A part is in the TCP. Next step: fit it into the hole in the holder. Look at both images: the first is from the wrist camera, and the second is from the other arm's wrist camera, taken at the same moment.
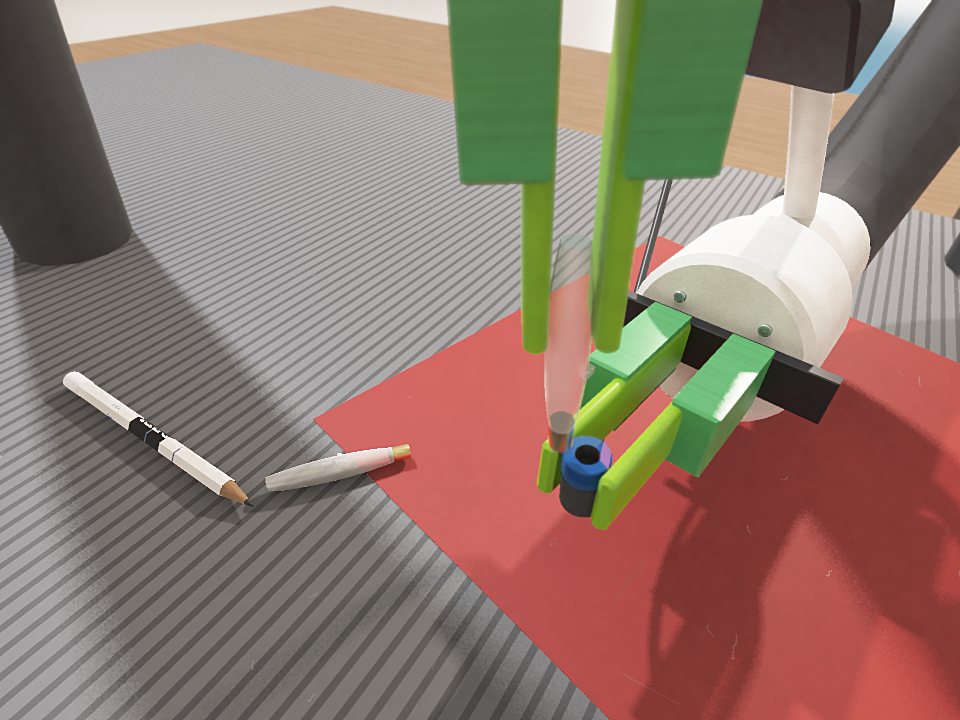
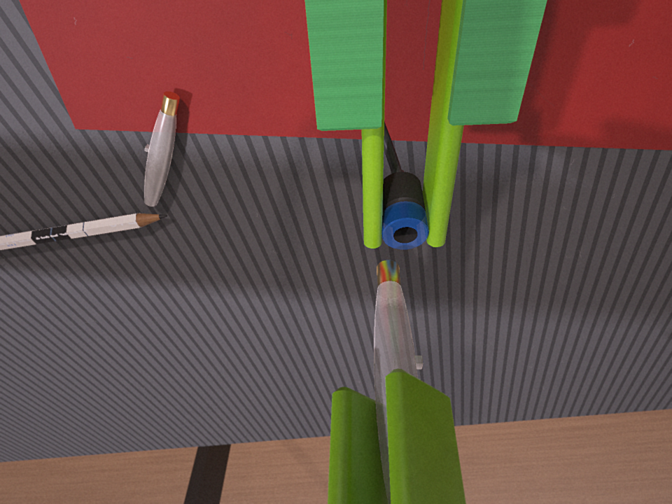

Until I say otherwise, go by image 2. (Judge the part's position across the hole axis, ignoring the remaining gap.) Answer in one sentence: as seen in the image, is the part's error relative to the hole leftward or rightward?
Its error is leftward.

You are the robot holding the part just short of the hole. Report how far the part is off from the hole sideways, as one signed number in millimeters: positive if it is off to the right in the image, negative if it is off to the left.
-6 mm

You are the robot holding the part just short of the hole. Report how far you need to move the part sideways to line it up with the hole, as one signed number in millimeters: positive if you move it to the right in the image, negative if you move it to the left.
+6 mm

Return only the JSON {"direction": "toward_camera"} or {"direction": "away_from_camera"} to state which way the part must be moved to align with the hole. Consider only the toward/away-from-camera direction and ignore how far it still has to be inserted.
{"direction": "toward_camera"}
